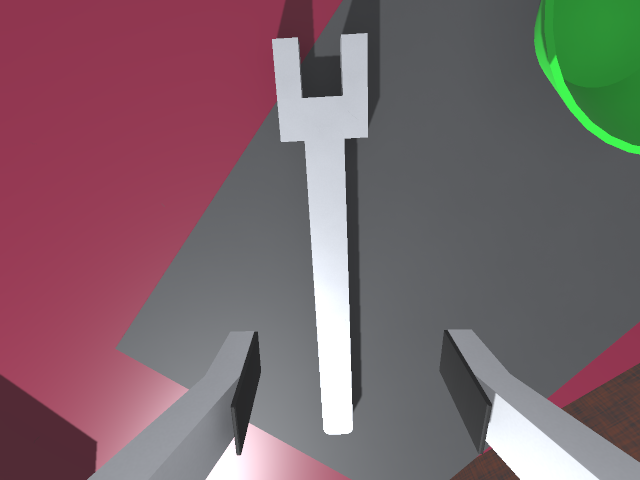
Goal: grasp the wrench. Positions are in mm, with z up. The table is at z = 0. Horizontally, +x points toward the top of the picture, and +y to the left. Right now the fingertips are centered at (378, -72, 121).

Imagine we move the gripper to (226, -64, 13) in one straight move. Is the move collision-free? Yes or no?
Yes

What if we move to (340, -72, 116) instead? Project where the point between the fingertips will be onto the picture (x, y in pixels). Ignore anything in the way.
(346, 417)

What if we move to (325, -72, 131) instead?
(348, 477)

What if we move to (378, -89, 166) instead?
(428, 460)

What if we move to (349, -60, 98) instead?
(319, 371)

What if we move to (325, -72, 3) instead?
(336, 311)

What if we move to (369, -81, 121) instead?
(371, 370)

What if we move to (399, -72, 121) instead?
(351, 301)

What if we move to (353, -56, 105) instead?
(310, 376)
